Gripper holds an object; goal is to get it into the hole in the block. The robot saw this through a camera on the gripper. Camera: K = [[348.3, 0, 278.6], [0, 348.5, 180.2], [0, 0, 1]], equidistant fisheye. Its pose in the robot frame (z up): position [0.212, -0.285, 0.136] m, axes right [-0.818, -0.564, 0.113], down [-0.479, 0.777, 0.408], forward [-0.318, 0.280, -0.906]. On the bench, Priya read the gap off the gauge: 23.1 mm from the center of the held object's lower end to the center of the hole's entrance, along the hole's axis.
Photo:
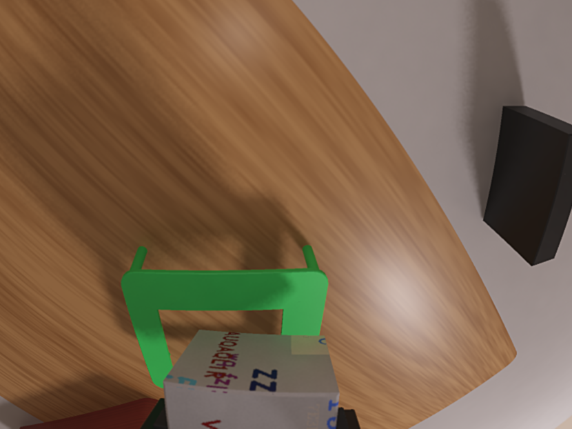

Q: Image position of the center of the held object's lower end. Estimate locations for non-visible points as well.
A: (260, 386)

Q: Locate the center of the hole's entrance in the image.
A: (223, 349)

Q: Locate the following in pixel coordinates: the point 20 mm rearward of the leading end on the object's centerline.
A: (256, 409)

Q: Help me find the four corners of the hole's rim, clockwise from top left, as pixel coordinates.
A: (156, 309), (283, 308), (277, 378), (175, 379)

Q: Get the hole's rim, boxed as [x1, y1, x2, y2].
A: [156, 308, 283, 379]

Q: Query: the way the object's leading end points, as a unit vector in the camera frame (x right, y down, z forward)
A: [0.03, 0.06, 1.00]

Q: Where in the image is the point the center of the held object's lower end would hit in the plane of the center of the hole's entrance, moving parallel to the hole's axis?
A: (257, 348)

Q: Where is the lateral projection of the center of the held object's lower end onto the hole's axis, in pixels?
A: (223, 387)

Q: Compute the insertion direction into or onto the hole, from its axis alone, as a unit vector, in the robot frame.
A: [0.00, 0.00, -1.00]

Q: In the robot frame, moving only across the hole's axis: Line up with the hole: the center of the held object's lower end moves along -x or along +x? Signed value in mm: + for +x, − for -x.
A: 14

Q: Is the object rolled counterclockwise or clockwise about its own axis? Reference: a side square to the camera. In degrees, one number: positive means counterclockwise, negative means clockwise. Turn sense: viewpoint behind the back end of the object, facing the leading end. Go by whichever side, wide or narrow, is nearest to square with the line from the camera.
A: 6.7

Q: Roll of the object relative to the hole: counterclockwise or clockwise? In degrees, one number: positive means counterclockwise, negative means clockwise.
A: 0.0

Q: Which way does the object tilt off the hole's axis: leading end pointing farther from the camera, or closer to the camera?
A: Farther

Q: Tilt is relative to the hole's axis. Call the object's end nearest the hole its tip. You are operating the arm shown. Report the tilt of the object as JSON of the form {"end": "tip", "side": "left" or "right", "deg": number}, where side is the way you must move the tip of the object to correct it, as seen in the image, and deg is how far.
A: {"end": "tip", "side": "left", "deg": 8.5}
